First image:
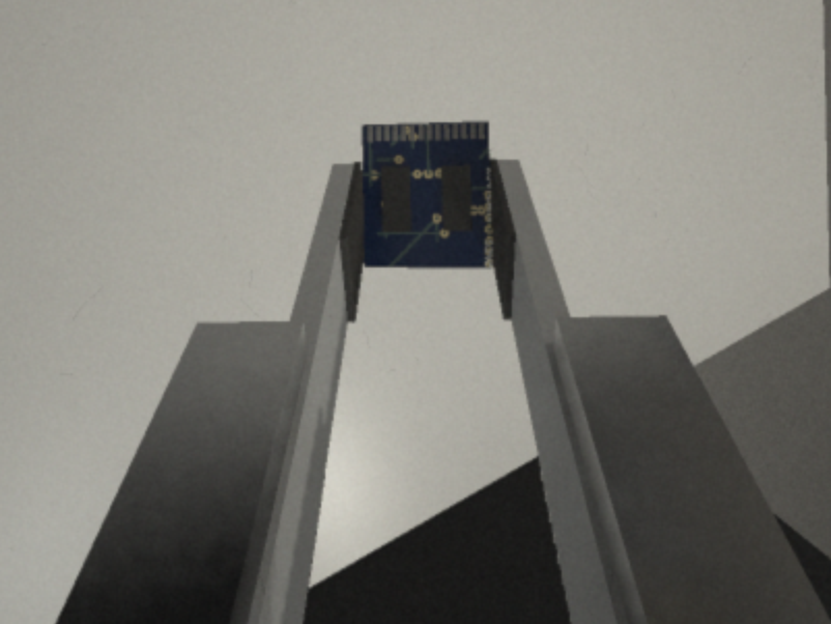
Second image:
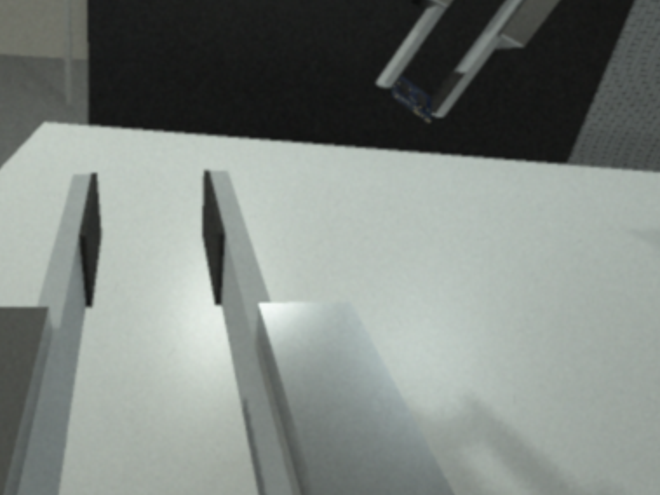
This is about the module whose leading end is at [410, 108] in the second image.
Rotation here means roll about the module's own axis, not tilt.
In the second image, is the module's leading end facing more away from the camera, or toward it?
Toward

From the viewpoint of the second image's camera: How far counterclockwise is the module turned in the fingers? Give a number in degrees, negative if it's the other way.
-7

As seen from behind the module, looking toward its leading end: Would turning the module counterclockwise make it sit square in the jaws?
No

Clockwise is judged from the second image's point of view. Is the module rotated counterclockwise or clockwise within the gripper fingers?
Clockwise

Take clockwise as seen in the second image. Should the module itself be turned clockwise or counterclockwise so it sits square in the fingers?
Counterclockwise
